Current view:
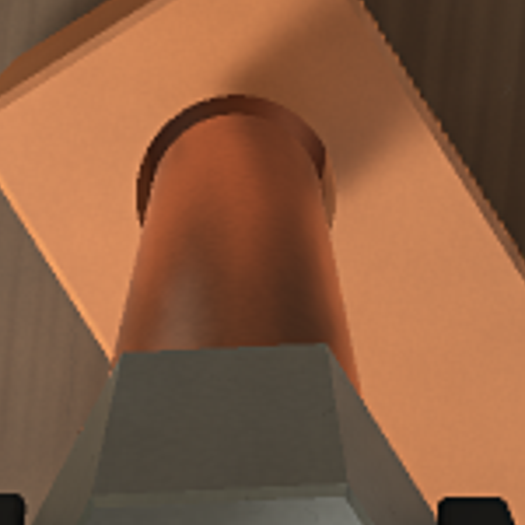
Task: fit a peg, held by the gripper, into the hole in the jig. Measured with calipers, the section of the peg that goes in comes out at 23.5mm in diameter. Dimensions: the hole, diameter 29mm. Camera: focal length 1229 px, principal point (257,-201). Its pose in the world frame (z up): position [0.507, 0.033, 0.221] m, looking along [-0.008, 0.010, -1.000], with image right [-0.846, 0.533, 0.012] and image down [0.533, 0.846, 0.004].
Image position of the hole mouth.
(236,195)
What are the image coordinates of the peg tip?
(236,195)
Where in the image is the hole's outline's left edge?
(135,194)
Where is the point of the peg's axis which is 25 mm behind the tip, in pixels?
(235,264)
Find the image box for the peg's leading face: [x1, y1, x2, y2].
[163, 123, 308, 267]
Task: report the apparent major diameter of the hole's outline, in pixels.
201 px
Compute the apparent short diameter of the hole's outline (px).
199 px
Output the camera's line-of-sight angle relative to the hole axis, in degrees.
18°
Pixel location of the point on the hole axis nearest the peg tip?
(236,210)
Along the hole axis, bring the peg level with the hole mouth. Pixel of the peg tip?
(236,181)
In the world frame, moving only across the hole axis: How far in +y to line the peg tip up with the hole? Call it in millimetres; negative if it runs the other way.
+1.7
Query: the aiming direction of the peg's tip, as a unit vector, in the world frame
[0.00, 0.00, -1.00]
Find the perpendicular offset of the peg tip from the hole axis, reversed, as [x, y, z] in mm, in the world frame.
[1.1, 1.7, 0.0]
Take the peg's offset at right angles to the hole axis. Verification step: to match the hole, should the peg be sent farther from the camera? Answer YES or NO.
YES
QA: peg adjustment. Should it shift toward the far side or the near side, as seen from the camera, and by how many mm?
Far side, 2.1 mm
